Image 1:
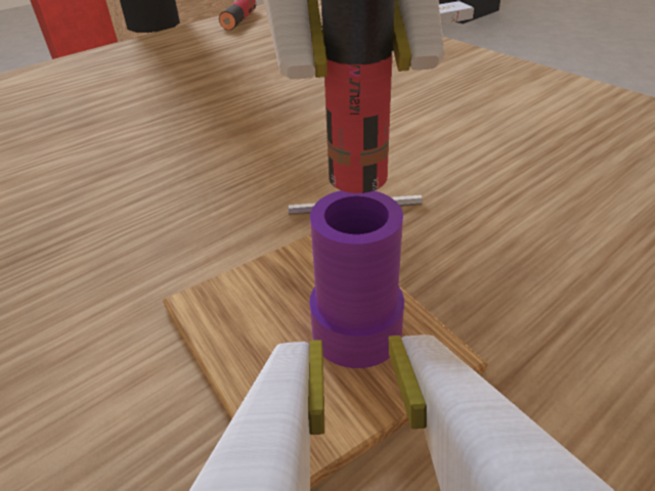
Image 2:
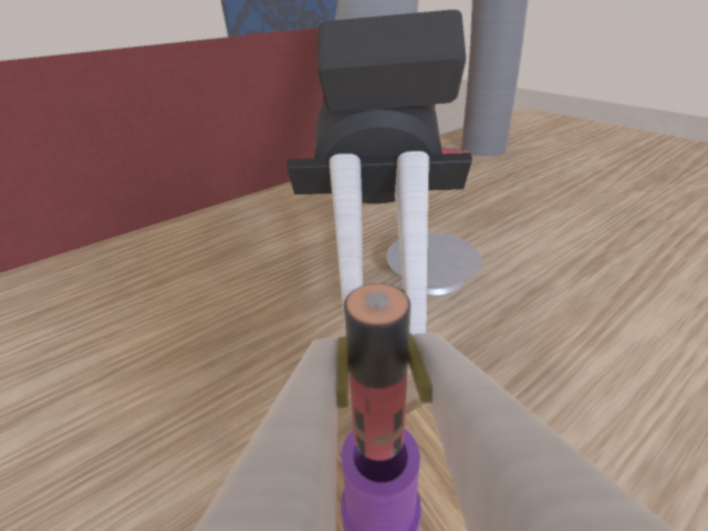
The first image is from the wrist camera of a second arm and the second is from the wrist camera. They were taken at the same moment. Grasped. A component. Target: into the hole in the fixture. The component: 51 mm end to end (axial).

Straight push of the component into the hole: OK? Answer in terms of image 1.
Yes. It's lined up and straight, so guide it straight in.
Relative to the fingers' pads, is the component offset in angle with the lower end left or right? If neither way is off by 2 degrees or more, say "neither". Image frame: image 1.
neither
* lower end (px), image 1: [358, 178]
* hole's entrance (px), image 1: [356, 214]
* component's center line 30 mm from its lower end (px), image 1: [357, 54]
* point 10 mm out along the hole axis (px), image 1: [356, 181]
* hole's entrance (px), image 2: [380, 454]
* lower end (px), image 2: [378, 436]
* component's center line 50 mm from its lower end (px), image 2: [377, 302]
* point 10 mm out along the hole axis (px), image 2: [380, 435]
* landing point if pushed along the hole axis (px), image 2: [378, 456]
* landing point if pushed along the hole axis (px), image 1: [358, 213]
